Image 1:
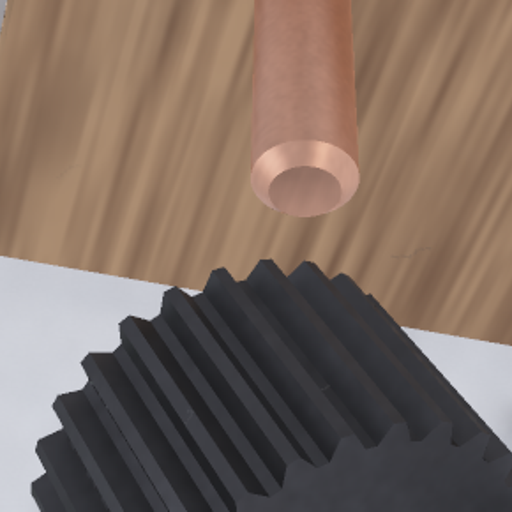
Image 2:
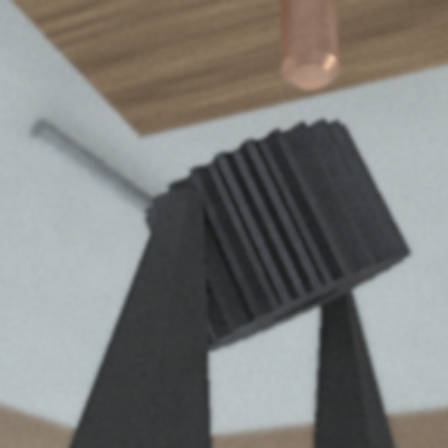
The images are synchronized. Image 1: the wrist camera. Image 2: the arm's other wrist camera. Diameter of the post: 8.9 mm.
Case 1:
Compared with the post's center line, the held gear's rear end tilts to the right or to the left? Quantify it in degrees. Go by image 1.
27 degrees right
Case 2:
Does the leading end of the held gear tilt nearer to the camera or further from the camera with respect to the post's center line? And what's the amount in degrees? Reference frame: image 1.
13 degrees further
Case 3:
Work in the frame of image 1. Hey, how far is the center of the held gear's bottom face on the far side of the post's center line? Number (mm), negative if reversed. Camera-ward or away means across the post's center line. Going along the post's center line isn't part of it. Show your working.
Image 1: leading end at (223, 431), post at (305, 192)
Image 2: leading end at (247, 176), post at (310, 77)
Let g be the gap along the axis, d the offset away from image 1's camera, and s the offset to the right in image 1
s ≈ -6.1 mm
In image 1 it looks 17.7 mm out along the axis: 0.72 g + 0.69 d + 0.02 s = 17.7
In image 2 it looks -9.1 mm across the axis (right is positive): -0.85 d + 0.52 s = -9.1
Solving: g = 18.1 mm, d = 7.0 mm
=> +7.0
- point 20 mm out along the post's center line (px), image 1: (307, 395)
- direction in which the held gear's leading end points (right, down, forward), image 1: [-0.45, -0.41, 0.79]
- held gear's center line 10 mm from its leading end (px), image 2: (278, 241)
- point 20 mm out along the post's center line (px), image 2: (314, 191)
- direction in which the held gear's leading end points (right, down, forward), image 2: [-0.42, -0.87, 0.25]
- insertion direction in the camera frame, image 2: [0.00, -0.85, 0.52]
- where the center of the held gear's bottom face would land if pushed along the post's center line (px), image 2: (249, 73)
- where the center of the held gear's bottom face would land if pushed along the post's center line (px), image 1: (229, 249)
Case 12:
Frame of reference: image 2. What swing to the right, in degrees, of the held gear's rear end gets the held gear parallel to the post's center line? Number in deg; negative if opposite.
-24
